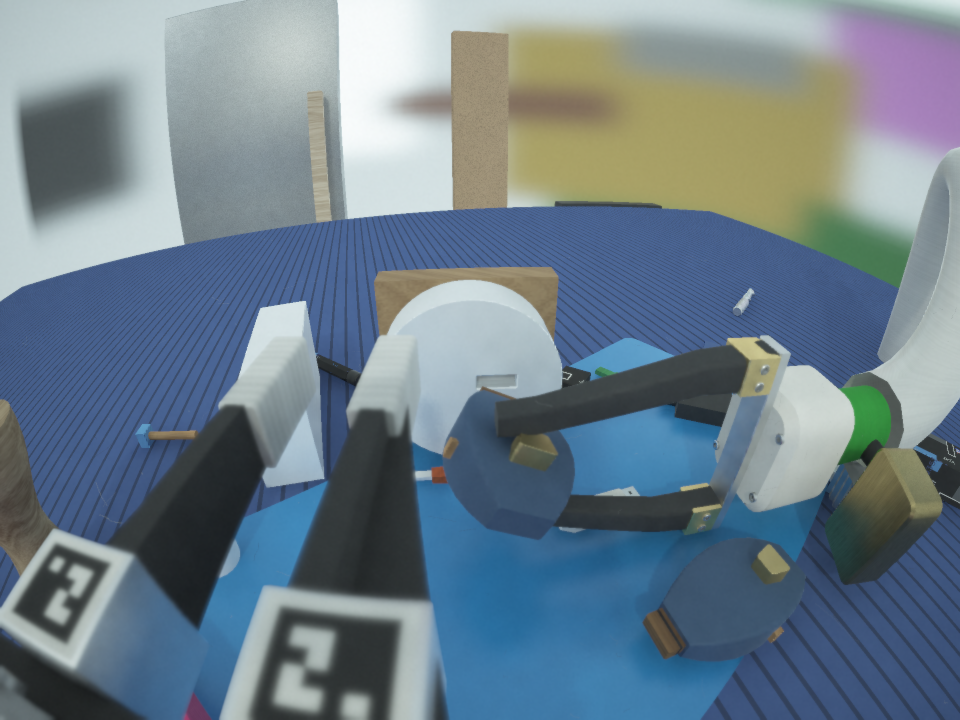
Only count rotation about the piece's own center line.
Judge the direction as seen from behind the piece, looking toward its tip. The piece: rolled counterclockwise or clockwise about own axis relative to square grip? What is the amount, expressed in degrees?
Clockwise, 25°
